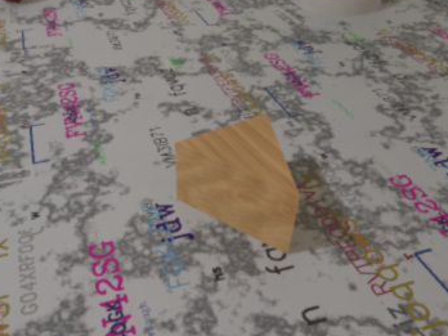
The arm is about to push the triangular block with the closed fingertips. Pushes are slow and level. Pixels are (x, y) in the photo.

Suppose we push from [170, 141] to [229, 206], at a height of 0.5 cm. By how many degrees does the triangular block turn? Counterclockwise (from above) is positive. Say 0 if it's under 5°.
27
